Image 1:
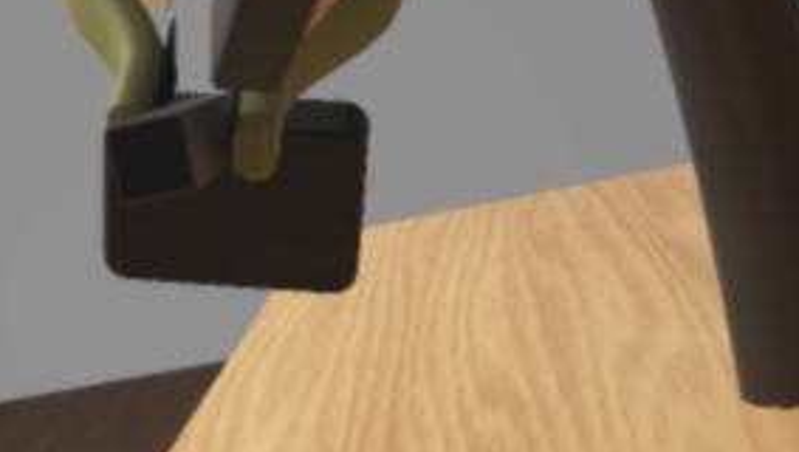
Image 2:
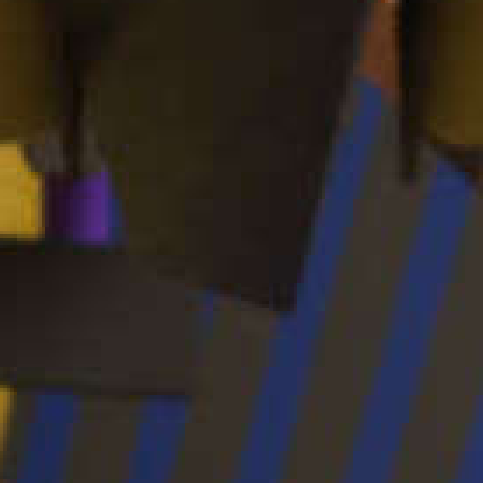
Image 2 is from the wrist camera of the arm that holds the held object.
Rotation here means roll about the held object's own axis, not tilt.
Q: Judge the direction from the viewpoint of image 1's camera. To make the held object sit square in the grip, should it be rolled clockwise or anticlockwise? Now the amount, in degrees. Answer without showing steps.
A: 16 deg clockwise
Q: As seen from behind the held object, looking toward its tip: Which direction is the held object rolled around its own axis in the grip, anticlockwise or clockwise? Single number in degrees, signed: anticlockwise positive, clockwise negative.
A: -16
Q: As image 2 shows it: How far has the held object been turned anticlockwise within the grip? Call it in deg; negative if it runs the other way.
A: -16
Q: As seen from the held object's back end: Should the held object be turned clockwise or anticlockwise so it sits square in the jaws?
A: anticlockwise
